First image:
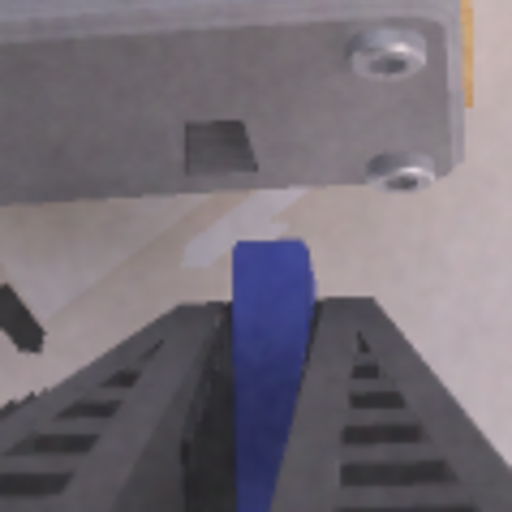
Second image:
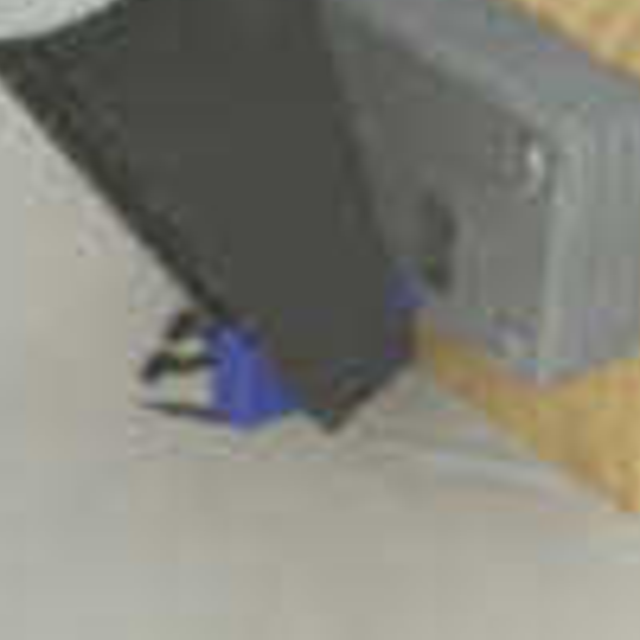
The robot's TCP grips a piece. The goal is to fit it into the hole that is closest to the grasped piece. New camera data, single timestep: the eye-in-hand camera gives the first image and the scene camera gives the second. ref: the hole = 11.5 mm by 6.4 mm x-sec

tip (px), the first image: (275,259)
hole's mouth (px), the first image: (212,148)
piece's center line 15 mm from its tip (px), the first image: (278,434)
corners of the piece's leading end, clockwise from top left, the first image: (236,240), (302,237), (311,276), (249,279)
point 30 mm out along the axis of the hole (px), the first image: (217,509)
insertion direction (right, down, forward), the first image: [-0.03, -0.97, 0.23]
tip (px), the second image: (402,318)
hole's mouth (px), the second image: (434,242)
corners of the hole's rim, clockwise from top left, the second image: (421,188), (456,212), (447,296), (413,273)
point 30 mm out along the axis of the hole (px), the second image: (234,311)
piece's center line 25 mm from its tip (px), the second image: (234,377)
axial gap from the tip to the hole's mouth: 7.9 mm
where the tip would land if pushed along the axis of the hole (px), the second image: (454,300)
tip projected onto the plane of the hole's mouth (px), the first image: (273,170)

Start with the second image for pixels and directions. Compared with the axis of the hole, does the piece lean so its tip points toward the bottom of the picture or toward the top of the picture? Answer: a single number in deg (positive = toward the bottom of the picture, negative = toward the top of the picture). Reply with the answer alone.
0

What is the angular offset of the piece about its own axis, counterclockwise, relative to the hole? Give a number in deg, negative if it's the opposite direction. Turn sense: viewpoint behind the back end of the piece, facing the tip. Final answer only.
-1
